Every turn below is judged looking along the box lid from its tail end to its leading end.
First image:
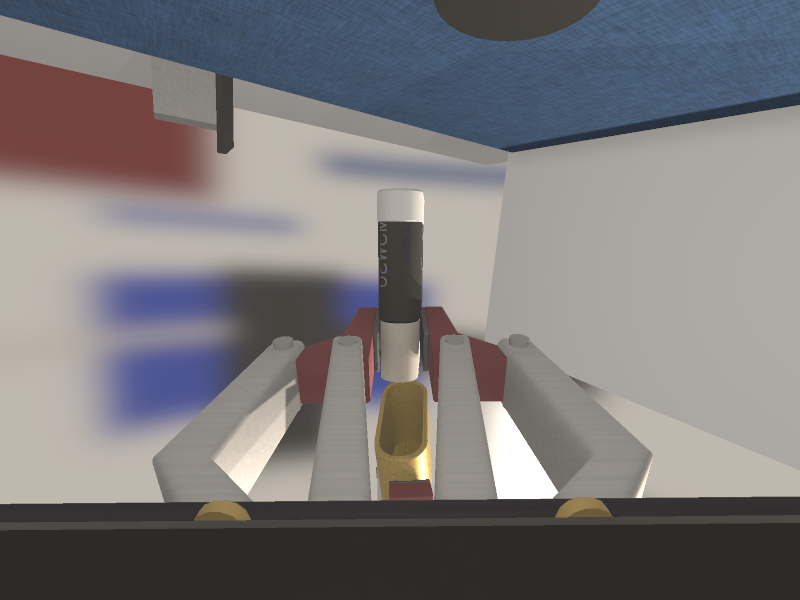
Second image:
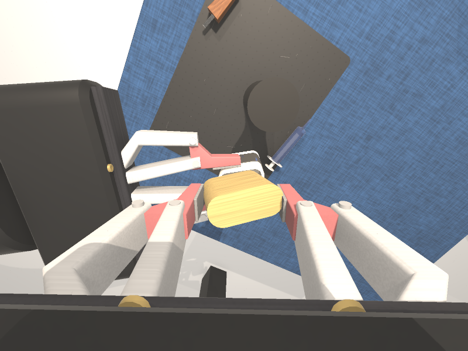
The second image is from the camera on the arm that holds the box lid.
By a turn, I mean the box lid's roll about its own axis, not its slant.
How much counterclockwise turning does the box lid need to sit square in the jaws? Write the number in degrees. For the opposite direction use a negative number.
-9

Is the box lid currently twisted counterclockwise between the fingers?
Yes
